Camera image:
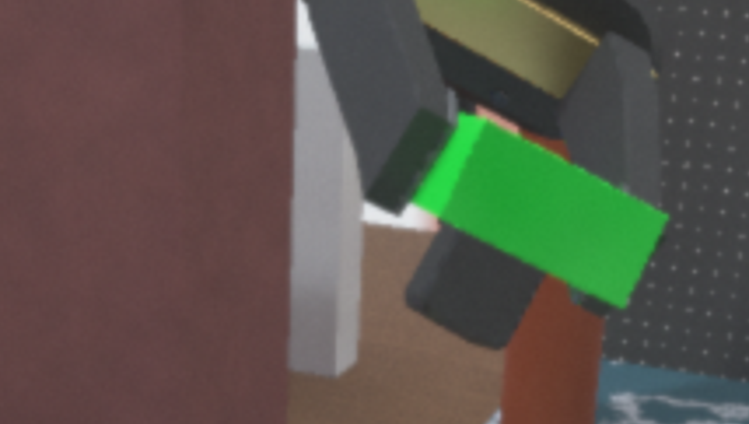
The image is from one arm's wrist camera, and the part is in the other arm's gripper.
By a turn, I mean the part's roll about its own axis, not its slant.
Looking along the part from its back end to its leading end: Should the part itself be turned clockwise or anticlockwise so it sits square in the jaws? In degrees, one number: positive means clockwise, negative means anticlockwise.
0
